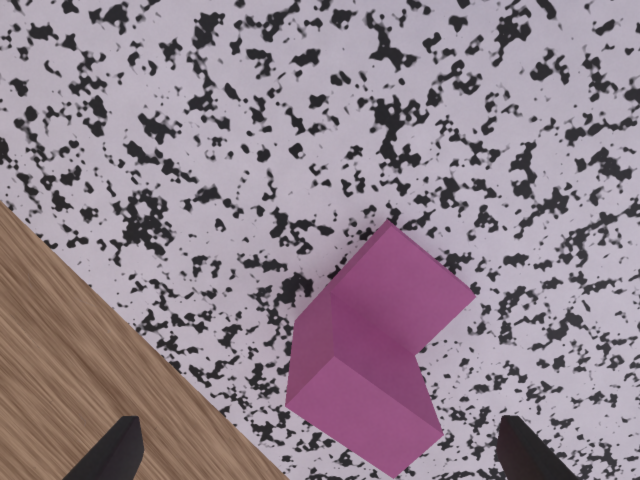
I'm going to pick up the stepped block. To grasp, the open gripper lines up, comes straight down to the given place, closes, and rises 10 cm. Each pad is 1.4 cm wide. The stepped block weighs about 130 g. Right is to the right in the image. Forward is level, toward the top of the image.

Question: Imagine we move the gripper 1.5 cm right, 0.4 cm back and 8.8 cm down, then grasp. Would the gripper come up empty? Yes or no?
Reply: Yes

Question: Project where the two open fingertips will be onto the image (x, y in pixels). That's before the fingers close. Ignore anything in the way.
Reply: (254, 293) and (452, 293)

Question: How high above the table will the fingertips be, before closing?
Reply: 2.9 cm

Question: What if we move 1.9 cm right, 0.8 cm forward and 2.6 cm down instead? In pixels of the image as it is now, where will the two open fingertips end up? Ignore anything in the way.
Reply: (235, 346) and (530, 345)

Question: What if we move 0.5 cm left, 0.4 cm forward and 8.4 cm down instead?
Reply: (206, 280) and (411, 279)

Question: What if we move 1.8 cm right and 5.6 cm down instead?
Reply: (250, 320) and (487, 320)
